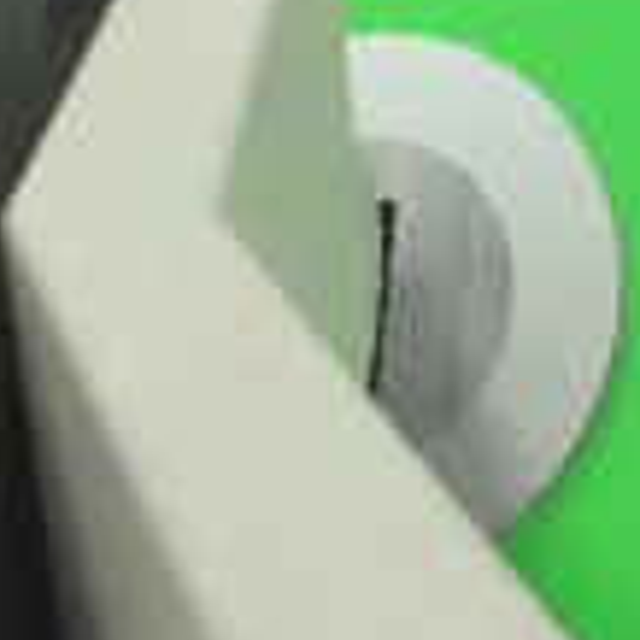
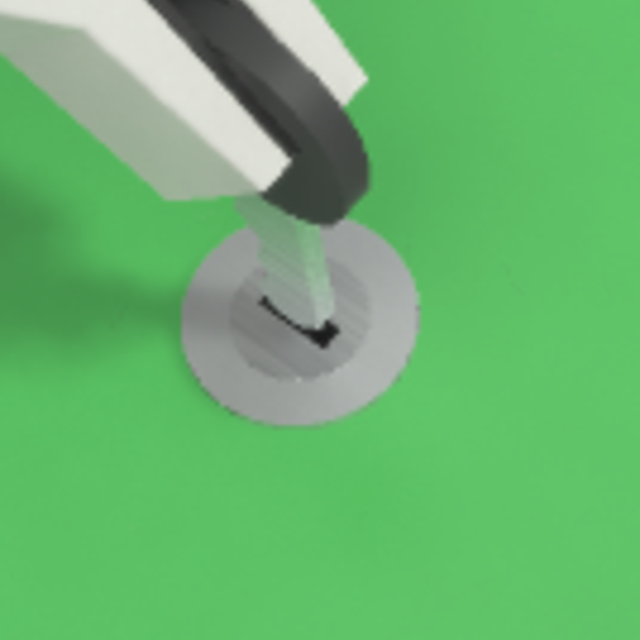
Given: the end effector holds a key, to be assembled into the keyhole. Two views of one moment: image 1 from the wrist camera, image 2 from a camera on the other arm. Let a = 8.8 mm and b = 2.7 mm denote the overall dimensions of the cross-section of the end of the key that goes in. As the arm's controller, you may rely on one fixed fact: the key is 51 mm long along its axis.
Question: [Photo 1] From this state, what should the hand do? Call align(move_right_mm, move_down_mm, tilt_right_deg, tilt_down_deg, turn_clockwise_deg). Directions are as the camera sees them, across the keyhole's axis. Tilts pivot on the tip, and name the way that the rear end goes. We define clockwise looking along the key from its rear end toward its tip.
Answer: align(-0.1, 0.0, 0, 0, 0)
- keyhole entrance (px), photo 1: (356,299)
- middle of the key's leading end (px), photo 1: (351,293)
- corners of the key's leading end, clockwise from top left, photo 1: (325,262), (382,262), (376,323), (318,323)
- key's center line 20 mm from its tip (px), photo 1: (245,202)
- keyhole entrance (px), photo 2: (299,316)
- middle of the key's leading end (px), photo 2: (297,309)
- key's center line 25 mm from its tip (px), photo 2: (268,188)
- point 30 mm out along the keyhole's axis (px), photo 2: (264,170)
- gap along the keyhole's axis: 1.8 mm
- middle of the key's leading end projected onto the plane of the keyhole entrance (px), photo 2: (299,317)
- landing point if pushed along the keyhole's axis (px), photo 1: (358,299)
